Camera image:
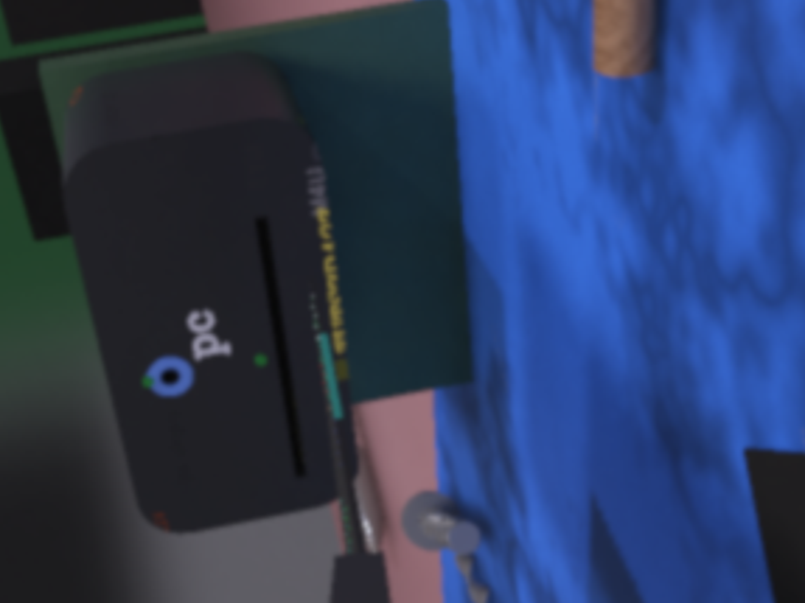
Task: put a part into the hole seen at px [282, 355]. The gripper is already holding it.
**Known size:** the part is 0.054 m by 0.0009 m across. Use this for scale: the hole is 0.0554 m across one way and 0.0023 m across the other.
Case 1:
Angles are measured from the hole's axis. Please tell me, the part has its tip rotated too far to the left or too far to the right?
Too far to the right.
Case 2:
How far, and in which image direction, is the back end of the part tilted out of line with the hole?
5° to the left
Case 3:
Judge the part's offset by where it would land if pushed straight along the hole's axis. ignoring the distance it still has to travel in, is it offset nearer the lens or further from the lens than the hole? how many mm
nearer the lens, 11.8 mm
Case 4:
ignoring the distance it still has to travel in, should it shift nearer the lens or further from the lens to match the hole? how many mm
further from the lens, 11.8 mm
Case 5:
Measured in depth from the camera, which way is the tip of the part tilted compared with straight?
Toward the camera
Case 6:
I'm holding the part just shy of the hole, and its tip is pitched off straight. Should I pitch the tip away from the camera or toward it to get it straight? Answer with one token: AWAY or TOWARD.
AWAY
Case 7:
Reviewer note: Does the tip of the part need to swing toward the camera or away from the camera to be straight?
The tip needs to swing 4° away from the camera.
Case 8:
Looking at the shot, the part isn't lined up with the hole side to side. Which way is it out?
Right
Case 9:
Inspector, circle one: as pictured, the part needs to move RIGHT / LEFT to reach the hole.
Left
